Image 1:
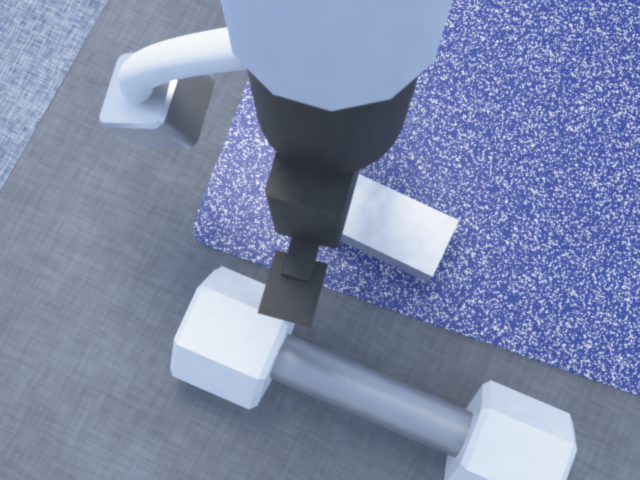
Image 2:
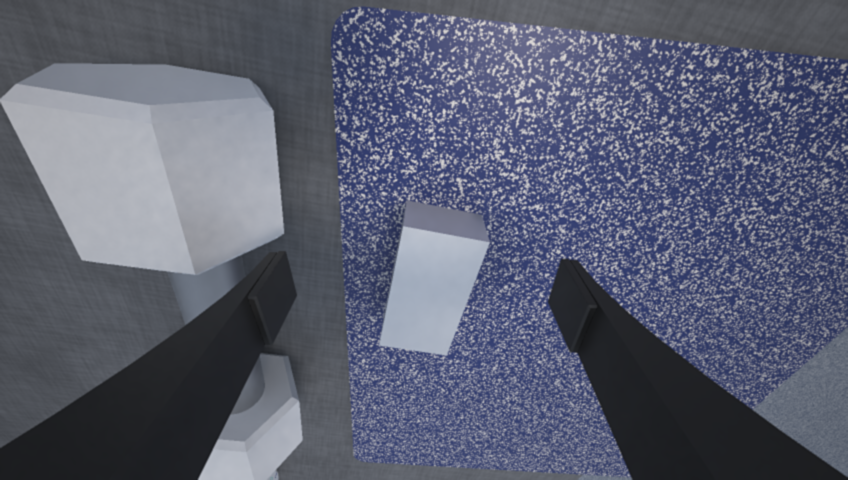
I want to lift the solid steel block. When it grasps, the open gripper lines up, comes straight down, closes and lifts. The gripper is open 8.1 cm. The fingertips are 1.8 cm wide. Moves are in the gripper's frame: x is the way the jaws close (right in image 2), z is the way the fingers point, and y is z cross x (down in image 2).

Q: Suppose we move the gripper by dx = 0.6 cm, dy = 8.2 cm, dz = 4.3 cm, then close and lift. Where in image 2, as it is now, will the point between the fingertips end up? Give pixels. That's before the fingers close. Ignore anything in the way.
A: (431, 343)

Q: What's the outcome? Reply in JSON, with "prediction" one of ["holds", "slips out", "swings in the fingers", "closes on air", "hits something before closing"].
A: {"prediction": "closes on air"}
